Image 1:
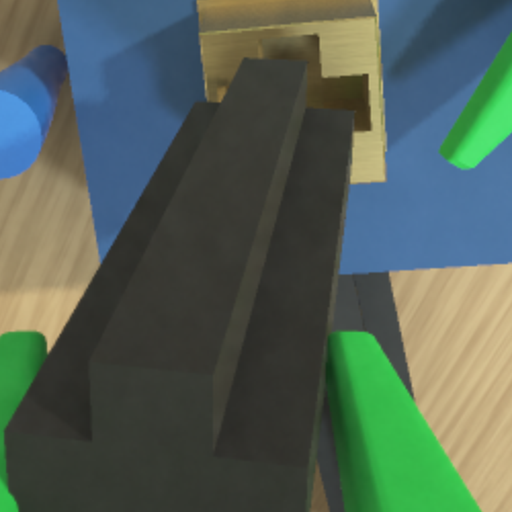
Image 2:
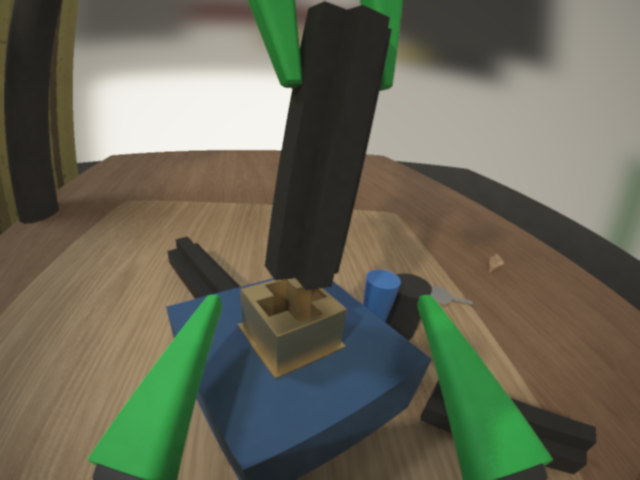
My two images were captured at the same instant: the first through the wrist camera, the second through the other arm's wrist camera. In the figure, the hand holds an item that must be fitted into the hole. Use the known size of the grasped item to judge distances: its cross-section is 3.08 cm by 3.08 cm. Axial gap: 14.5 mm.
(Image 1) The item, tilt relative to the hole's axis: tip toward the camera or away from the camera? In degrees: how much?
0 degrees

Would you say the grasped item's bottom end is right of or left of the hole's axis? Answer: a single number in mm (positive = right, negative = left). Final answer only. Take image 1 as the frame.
-4

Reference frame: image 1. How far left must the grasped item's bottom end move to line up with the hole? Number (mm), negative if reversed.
-4

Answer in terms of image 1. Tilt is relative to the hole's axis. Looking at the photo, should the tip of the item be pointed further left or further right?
It should be pointed further left.

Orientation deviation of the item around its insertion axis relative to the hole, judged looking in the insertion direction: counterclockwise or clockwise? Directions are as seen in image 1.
clockwise

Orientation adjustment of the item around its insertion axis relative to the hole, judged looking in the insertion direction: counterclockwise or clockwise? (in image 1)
counterclockwise
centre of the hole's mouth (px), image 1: (294, 109)
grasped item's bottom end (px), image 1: (273, 135)
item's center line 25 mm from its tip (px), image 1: (256, 185)
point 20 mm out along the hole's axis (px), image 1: (295, 142)
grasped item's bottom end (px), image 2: (302, 269)
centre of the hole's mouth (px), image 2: (292, 299)
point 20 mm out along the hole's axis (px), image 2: (294, 261)
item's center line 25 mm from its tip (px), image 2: (312, 216)
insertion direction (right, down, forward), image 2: [-0.10, 0.89, 0.44]
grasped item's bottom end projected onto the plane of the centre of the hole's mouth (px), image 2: (299, 296)
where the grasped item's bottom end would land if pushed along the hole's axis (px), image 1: (273, 111)

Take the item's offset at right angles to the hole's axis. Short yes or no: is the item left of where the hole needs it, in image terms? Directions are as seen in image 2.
No

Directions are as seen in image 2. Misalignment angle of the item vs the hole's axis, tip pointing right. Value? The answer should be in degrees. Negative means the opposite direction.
-5

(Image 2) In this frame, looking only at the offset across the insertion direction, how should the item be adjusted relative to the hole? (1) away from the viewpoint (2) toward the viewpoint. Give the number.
2

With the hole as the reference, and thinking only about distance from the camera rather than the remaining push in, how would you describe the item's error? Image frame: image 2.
Further from the camera than the target
